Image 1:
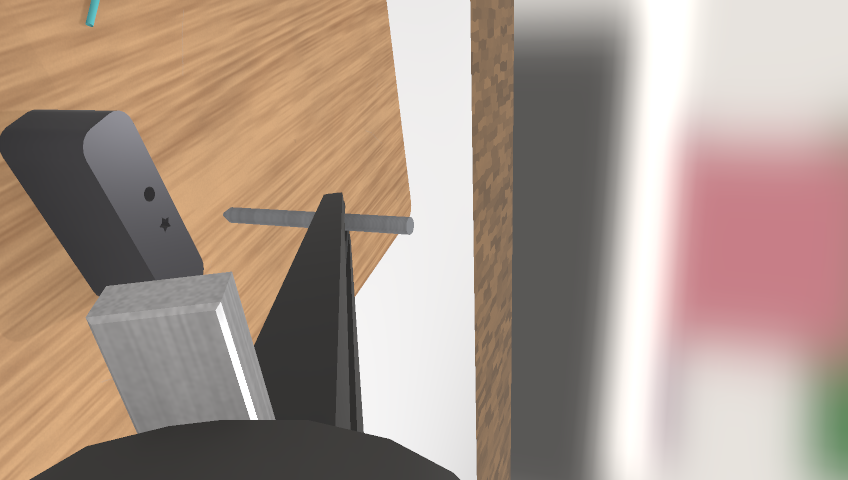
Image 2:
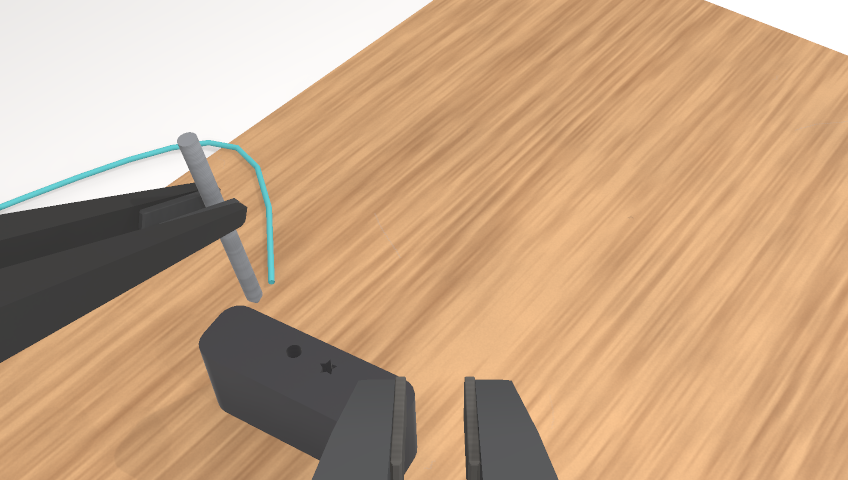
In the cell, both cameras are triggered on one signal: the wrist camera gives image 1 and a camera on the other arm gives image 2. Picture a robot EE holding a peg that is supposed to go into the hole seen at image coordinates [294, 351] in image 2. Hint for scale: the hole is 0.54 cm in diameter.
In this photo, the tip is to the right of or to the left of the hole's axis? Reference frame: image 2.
left
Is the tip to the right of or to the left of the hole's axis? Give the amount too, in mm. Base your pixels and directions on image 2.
8 mm left
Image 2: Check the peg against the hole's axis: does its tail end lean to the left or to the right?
left
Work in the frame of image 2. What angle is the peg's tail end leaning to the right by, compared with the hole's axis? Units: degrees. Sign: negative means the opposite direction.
-6
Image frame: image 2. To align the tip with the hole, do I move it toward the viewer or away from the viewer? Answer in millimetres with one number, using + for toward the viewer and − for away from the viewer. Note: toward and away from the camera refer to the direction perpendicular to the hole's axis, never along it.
-6
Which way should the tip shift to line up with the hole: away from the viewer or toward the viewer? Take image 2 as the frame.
away
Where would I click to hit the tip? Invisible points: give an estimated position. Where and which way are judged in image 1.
x=224, y=214
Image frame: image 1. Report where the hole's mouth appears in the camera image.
x=149, y=194
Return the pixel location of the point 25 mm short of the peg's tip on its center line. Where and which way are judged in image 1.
x=288, y=218
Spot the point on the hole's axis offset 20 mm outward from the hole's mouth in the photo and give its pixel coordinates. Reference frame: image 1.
x=197, y=197
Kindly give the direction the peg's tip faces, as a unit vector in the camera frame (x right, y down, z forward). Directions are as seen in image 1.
[-0.91, -0.07, 0.40]
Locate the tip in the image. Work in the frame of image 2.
x=256, y=301
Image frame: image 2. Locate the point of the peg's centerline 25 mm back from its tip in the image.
x=233, y=247
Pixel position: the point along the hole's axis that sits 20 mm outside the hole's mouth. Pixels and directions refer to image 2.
x=286, y=315
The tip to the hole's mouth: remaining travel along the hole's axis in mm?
37 mm
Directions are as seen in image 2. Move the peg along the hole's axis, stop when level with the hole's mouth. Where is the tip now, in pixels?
x=274, y=370
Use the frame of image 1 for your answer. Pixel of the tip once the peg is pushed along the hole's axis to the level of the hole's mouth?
x=131, y=207
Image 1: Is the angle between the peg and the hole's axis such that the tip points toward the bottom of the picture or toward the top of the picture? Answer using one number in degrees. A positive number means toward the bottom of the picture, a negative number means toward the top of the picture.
1
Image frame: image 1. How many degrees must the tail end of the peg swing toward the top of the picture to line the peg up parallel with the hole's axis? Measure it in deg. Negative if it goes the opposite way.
-1
